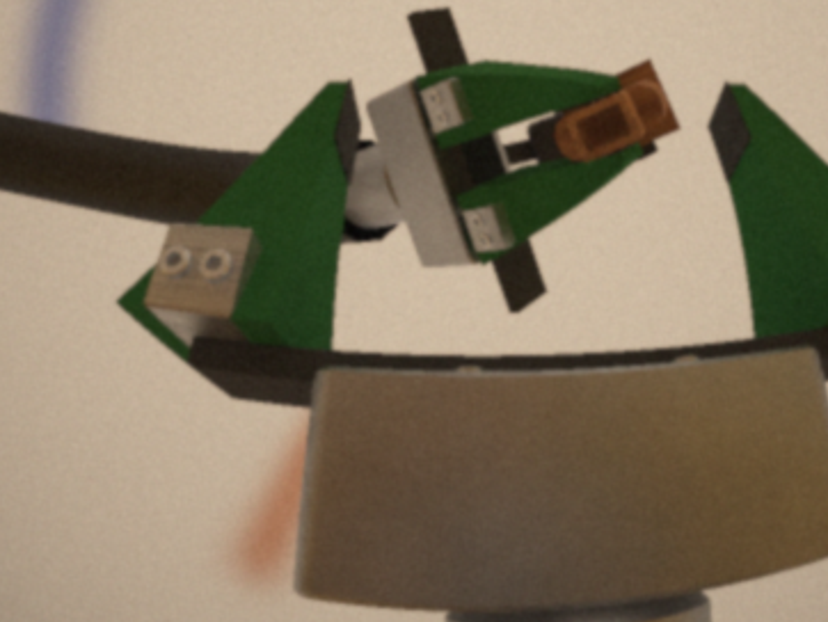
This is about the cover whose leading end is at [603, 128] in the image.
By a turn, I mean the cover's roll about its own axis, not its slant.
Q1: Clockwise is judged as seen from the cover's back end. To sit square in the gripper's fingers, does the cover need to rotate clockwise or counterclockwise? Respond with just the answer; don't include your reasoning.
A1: Counterclockwise
